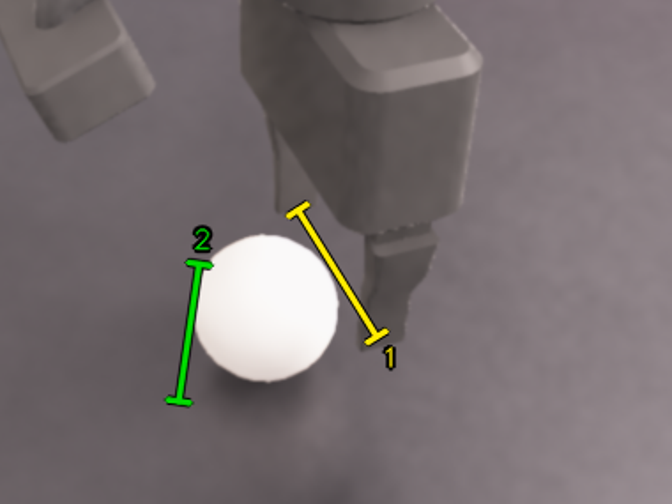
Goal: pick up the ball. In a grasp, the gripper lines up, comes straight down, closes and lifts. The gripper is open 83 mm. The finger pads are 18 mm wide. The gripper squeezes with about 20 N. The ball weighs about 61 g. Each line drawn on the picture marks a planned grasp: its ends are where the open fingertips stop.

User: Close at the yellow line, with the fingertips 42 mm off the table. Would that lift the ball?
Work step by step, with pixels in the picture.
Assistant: Open fingertips: (298, 210) and (376, 336)
Way in: clear.
The fingers overlap it by 7 mm from their tips.
They only catch its edge, so the first finger pushes it aside.
Answer: No
